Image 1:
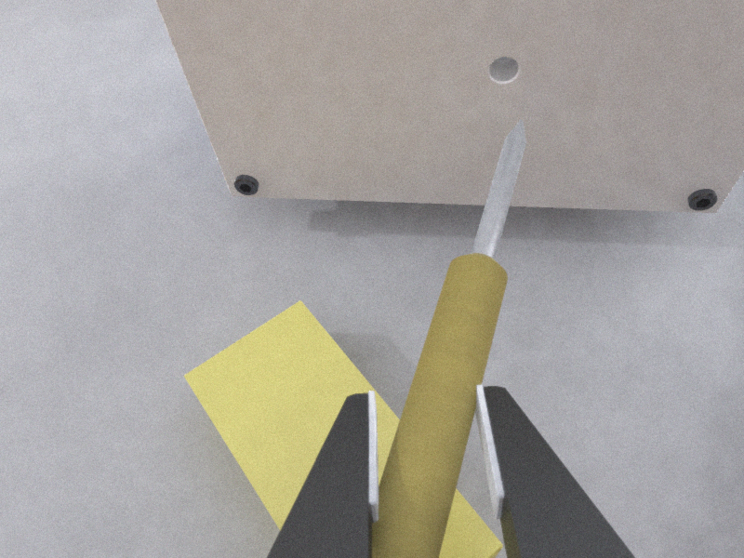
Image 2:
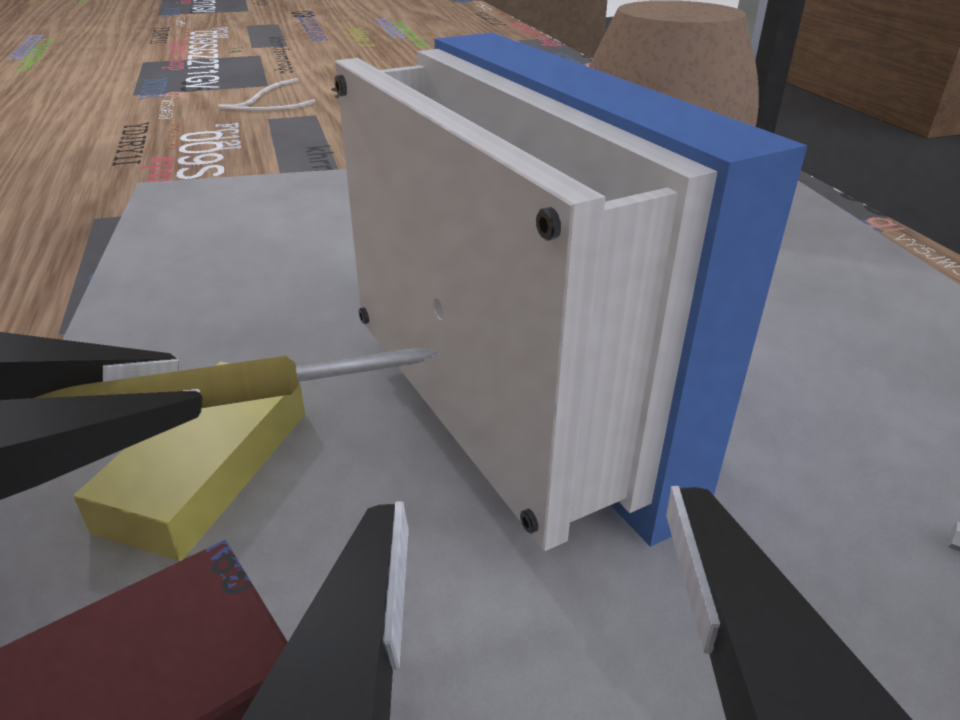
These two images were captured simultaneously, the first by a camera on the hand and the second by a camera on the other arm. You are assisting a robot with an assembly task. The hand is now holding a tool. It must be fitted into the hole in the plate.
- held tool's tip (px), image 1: x=521, y=120
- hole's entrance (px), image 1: x=503, y=70
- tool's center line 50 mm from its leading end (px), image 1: x=460, y=333
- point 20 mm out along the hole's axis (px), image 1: x=507, y=145
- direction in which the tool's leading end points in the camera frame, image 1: [0.31, -0.79, 0.52]
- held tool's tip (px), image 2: x=440, y=352
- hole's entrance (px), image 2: x=438, y=308
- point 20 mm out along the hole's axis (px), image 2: x=364, y=328
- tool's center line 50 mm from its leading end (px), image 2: x=239, y=382
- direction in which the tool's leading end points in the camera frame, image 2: [0.96, -0.15, 0.23]
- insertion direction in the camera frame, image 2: [0.88, -0.27, 0.40]
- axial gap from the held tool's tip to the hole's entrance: 1.9 mm
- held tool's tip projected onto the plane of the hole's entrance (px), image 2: x=446, y=350
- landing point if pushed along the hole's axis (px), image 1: x=520, y=114

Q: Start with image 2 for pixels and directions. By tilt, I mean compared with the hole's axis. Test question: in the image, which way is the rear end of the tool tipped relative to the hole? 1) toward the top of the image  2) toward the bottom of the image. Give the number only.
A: 1

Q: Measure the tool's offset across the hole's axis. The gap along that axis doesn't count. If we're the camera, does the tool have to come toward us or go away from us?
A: toward us

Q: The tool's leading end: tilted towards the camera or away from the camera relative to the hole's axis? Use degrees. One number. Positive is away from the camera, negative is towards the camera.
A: -10

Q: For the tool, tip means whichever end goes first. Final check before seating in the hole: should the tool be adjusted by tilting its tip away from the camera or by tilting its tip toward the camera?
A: It should be adjusted by tilting its tip 10° away from the camera.
